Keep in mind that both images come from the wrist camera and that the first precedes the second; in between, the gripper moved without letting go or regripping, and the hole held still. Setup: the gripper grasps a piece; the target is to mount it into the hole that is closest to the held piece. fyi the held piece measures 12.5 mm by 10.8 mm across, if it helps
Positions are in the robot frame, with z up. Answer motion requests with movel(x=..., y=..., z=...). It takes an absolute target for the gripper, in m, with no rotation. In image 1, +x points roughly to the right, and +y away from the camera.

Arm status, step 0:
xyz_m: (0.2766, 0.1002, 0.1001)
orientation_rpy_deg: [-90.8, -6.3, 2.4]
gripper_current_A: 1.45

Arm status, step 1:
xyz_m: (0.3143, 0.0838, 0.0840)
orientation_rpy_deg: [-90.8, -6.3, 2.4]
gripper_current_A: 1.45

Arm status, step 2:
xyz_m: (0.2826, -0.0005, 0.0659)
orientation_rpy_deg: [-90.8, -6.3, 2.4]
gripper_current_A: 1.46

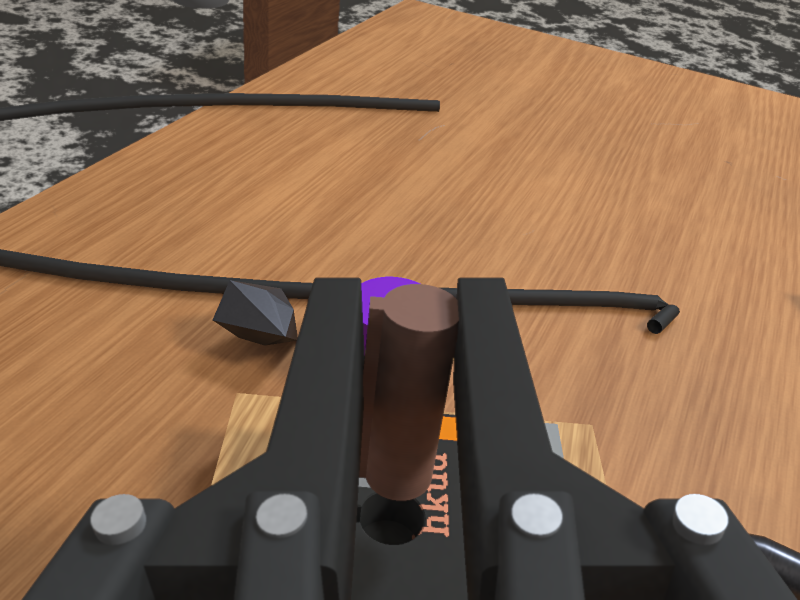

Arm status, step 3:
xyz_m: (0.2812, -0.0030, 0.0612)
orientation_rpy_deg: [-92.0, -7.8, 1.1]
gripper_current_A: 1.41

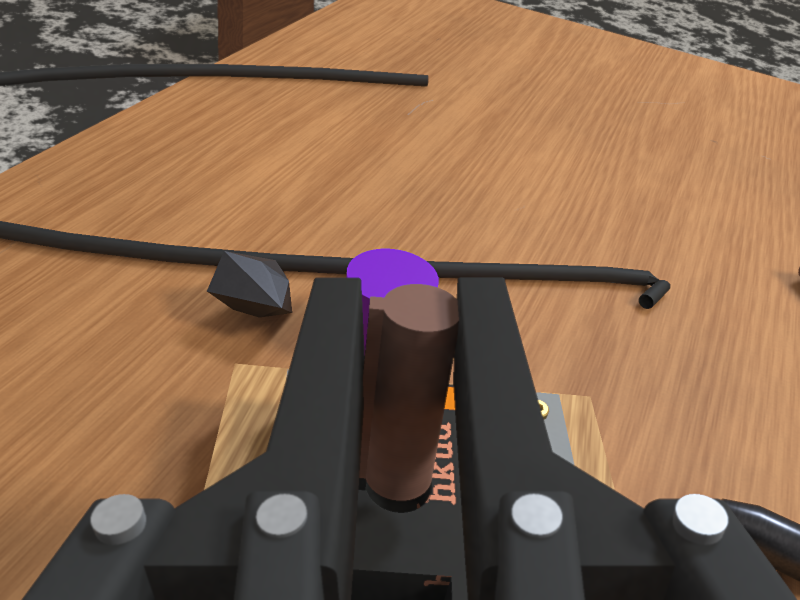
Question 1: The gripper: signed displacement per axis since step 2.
(-0.0014, -0.0025, -0.0047)
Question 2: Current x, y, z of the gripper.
(0.2812, -0.0030, 0.0612)
